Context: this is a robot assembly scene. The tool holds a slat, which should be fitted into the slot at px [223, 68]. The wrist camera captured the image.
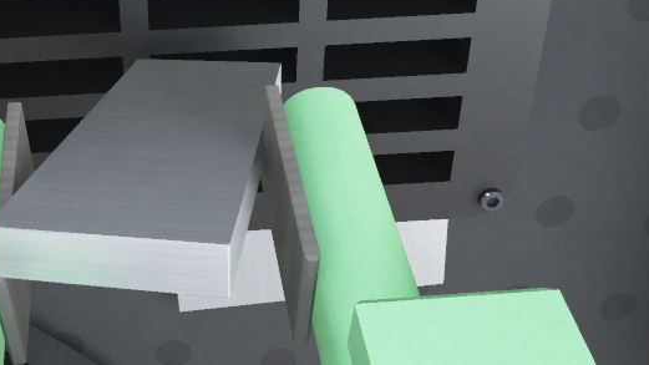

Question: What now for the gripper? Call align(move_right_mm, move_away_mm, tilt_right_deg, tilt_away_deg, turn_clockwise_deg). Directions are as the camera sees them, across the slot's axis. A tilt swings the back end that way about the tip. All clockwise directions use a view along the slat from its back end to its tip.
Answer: align(3.3, 4.0, 12, 17, 1)
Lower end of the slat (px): (208, 76)
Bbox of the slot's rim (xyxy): [149, 46, 297, 90]
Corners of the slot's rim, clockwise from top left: (149, 54), (297, 46), (296, 82), (151, 90)
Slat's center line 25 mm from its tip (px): (185, 116)
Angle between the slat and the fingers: 30.2 degrees
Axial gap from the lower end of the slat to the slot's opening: 8 mm
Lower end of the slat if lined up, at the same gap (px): (228, 89)
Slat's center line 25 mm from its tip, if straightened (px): (223, 150)
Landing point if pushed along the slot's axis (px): (204, 55)
